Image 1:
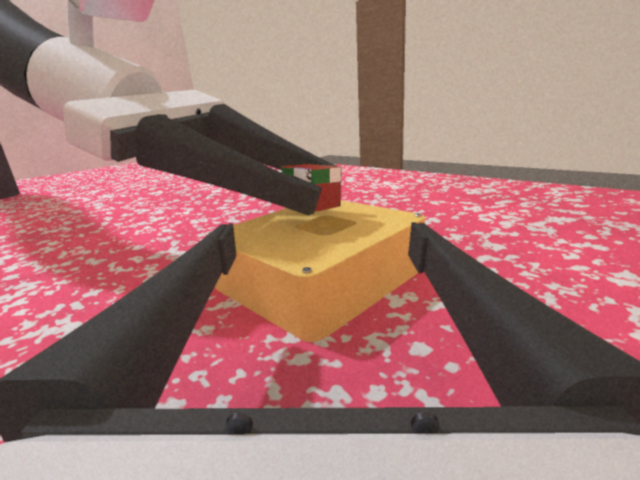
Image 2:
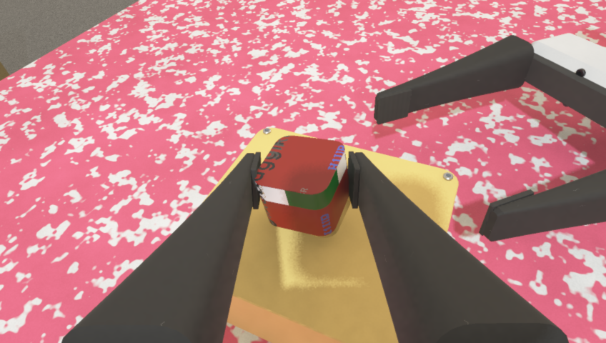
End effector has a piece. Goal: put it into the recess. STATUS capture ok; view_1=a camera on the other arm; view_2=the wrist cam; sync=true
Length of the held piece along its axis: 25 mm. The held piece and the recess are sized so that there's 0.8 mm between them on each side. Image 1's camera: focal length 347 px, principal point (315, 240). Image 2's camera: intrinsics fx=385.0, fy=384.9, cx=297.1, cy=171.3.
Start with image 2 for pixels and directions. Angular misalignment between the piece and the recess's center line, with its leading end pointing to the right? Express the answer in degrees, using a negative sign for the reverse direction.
6
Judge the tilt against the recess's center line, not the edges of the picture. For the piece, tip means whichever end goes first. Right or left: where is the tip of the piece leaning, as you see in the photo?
right
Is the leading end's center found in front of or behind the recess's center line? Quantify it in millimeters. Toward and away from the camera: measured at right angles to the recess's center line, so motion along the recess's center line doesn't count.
9 mm in front
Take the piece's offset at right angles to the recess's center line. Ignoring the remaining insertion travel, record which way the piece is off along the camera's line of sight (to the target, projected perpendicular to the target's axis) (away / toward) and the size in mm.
Toward, 9 mm
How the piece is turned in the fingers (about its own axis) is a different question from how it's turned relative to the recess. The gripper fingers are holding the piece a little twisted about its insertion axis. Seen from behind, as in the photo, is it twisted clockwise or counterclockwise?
Clockwise
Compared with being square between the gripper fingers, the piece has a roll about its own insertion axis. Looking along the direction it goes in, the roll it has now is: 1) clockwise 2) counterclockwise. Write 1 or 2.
1
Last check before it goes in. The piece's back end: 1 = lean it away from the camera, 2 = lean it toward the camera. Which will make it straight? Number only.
2
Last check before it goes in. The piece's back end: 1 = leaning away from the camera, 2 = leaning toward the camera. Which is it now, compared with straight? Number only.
1
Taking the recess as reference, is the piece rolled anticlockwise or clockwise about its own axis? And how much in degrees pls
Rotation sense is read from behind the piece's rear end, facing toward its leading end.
2 degrees anticlockwise
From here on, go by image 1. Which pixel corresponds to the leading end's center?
(311, 205)
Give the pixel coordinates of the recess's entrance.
(325, 224)
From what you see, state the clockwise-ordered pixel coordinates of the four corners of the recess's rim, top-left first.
(290, 227), (324, 214), (360, 222), (326, 237)
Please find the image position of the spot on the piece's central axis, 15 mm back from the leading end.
(311, 182)
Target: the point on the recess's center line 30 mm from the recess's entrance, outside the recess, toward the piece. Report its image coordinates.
(322, 178)
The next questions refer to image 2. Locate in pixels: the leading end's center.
(309, 204)
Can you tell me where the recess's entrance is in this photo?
(313, 204)
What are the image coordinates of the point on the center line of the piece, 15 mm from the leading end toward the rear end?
(304, 179)
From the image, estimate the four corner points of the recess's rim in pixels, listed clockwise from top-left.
(296, 173), (356, 190), (332, 241), (267, 219)
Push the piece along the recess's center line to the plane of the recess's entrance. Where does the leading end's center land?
(311, 220)
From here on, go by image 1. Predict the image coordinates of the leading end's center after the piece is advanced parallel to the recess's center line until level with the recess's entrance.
(312, 223)
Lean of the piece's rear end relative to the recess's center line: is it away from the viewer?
Yes
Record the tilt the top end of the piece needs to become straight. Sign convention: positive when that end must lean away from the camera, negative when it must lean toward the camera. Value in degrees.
-5°
